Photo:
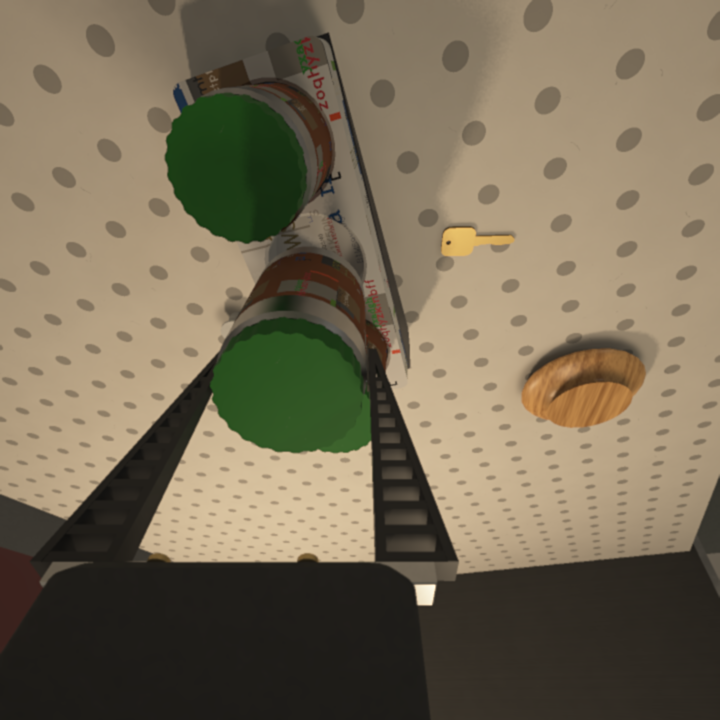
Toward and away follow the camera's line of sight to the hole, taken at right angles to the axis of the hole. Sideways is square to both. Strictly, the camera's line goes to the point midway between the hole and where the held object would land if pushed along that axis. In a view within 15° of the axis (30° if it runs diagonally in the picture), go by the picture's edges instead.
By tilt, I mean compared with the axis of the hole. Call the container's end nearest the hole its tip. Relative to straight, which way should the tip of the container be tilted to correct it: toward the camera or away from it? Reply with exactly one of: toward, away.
toward
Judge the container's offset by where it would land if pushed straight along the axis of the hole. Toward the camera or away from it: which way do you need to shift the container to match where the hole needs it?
Toward
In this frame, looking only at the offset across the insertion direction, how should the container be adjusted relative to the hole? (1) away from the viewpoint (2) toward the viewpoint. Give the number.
2
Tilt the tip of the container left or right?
Right
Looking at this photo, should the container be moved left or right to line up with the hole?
It should be moved left.
